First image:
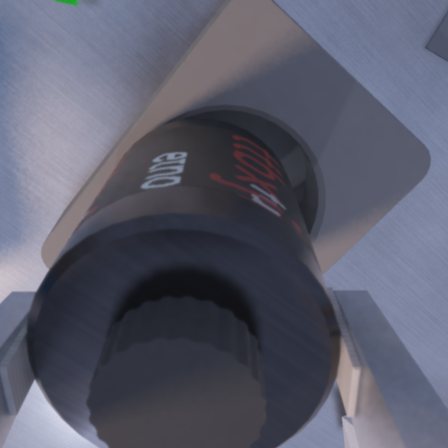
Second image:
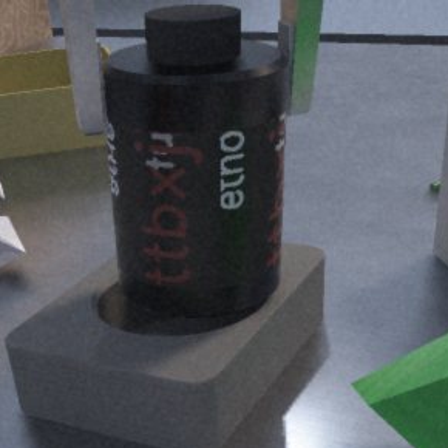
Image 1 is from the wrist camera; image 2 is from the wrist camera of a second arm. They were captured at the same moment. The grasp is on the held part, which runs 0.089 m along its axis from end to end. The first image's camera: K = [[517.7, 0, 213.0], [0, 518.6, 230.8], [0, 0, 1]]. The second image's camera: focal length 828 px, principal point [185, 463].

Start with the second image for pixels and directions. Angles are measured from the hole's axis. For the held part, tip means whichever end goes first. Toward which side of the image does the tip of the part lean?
Left

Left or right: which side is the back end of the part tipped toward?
Right

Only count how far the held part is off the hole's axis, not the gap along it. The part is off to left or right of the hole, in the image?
Right

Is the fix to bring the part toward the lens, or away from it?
Toward the lens, 0.7 mm.

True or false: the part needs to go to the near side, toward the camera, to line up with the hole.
True
